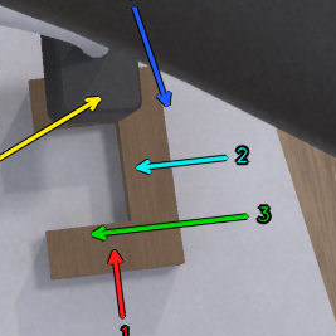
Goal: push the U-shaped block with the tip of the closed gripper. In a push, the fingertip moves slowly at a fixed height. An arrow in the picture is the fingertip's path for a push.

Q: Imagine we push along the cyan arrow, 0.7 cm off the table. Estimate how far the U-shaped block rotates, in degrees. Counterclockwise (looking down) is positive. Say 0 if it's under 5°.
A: 0

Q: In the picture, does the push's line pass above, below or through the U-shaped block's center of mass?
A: Through it

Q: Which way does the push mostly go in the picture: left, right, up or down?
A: left

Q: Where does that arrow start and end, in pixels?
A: From (225, 157) to (138, 167)
